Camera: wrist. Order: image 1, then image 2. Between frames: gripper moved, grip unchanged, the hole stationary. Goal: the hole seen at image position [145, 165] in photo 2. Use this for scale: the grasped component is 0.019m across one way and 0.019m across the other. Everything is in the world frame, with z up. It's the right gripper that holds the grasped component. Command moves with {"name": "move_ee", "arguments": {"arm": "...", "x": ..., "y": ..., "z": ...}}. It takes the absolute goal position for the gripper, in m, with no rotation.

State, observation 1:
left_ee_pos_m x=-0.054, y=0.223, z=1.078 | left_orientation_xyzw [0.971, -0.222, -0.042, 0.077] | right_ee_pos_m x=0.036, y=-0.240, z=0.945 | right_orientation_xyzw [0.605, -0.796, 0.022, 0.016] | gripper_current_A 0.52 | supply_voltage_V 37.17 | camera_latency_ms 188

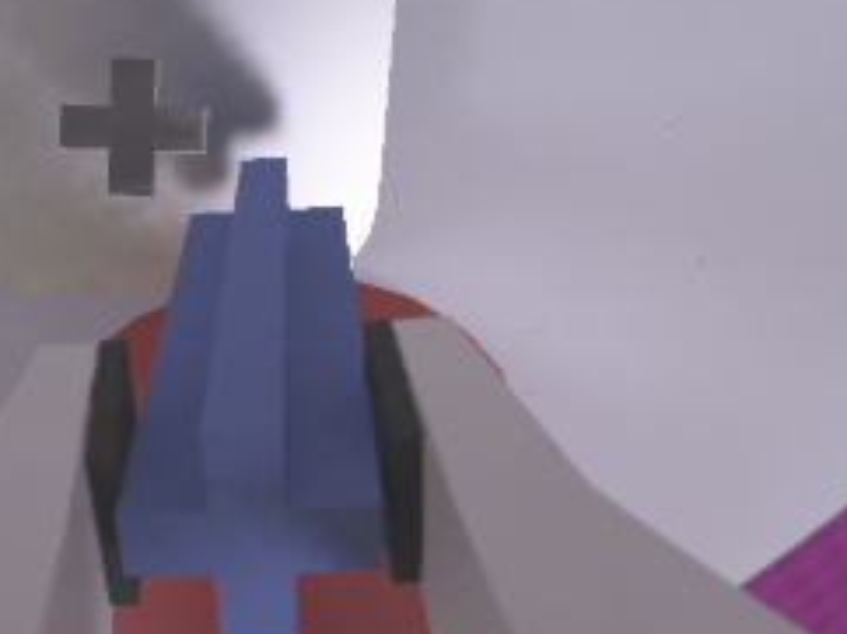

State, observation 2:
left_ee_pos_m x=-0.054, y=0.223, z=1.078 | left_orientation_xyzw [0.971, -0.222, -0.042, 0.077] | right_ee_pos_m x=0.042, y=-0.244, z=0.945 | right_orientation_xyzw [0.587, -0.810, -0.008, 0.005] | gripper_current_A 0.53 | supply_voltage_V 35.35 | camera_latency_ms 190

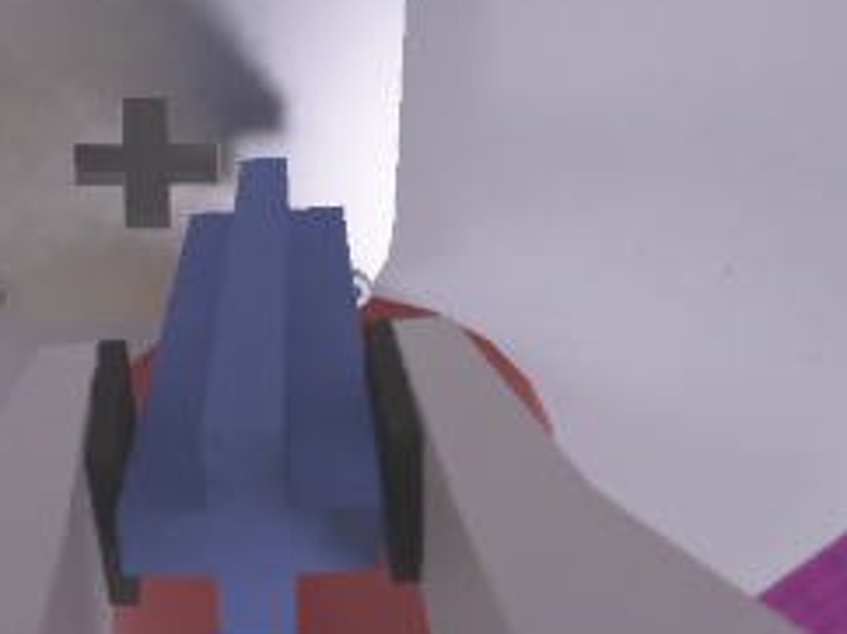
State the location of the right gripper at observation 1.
x=0.036, y=-0.240, z=0.945

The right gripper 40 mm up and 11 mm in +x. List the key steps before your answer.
Now at x=0.042, y=-0.244, z=0.945
Move by x=0.011, y=0.000, z=0.040
x: 0.042 + 0.011 = 0.053
y: -0.244 + 0.000 = -0.244
z: 0.945 + 0.040 = 0.985
Answer: {"name": "move_ee", "arguments": {"arm": "right", "x": 0.053, "y": -0.244, "z": 0.985}}
